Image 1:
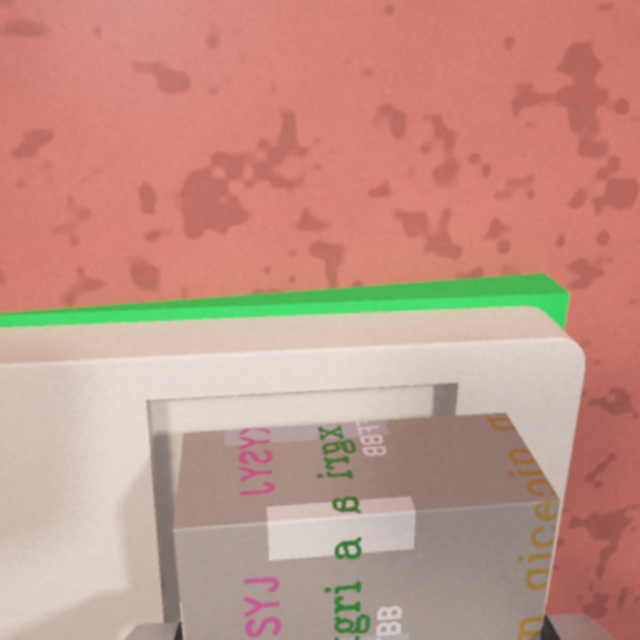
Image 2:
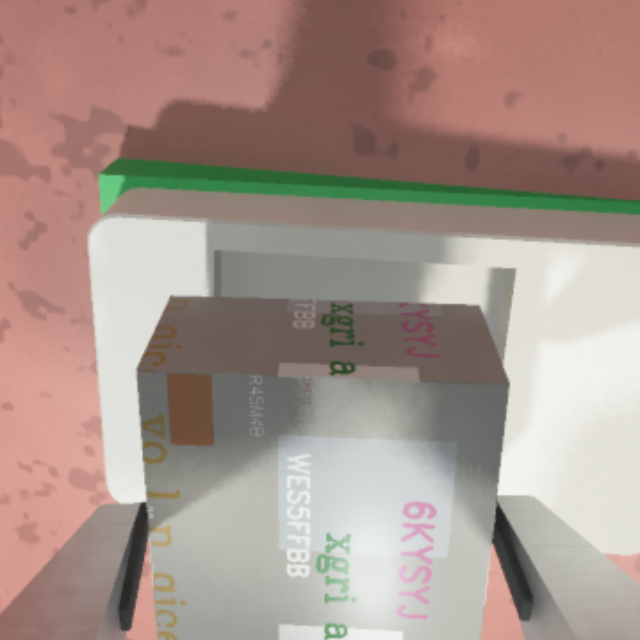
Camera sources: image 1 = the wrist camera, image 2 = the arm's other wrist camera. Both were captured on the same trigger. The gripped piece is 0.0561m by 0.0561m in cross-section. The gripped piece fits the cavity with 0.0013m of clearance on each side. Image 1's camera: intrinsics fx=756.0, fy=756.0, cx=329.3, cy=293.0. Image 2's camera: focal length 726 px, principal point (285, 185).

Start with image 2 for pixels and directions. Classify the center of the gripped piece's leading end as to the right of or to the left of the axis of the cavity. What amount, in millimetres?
left, 6 mm
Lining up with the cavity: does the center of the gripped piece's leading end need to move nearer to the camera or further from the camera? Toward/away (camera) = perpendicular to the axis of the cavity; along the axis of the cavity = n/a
nearer
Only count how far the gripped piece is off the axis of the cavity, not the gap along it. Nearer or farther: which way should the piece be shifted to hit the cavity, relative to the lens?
Nearer
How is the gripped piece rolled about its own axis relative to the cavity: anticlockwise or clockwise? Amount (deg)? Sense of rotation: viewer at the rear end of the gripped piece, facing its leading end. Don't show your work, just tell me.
anticlockwise, 1 degree
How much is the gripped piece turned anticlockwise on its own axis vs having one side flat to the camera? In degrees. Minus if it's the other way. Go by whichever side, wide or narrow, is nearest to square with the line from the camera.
+1
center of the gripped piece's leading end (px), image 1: (346, 549)
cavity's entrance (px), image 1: (305, 519)
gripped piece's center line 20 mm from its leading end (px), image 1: (363, 634)
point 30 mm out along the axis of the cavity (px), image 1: (327, 636)
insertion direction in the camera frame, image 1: [-0.15, -0.37, 0.92]
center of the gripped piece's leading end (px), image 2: (320, 429)
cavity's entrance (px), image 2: (354, 387)
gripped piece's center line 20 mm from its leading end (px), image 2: (318, 504)
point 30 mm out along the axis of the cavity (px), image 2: (352, 492)
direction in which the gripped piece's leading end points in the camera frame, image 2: [0.07, -0.32, 0.95]
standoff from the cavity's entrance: 12 mm
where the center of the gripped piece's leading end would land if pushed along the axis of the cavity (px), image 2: (323, 392)
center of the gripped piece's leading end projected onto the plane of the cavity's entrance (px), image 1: (336, 509)
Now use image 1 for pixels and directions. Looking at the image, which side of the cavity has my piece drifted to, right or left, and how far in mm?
Right, 7 mm
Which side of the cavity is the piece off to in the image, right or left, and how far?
Right, 7 mm
